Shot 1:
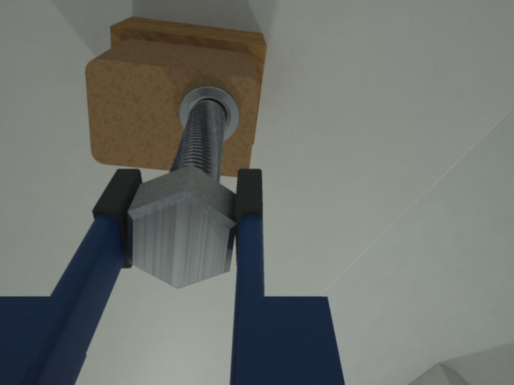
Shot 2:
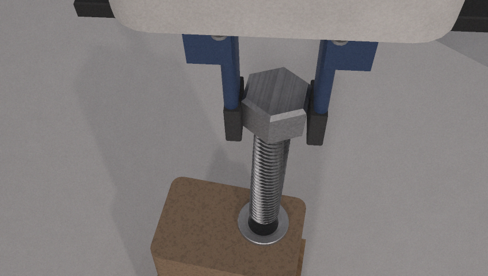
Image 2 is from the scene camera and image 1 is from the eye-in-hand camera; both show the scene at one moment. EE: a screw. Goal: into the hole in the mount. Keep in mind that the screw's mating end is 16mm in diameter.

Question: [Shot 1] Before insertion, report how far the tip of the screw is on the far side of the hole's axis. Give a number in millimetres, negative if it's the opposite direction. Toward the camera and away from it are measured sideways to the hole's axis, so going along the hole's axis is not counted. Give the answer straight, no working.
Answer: -1.8
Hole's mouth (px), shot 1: (209, 116)
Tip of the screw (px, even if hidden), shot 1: (207, 117)
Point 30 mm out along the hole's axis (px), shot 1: (203, 140)
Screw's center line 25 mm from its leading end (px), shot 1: (203, 137)
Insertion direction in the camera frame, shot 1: [-0.03, -0.48, 0.88]
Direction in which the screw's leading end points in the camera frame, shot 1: [-0.04, -0.48, 0.88]
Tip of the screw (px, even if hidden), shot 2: (263, 211)
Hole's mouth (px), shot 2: (263, 220)
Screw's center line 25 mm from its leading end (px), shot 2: (266, 187)
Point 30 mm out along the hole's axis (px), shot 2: (266, 191)
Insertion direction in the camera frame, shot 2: [-0.02, 0.59, 0.81]
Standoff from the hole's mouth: 6.3 mm
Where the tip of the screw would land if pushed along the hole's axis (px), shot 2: (263, 217)
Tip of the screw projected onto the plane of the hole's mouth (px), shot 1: (208, 112)
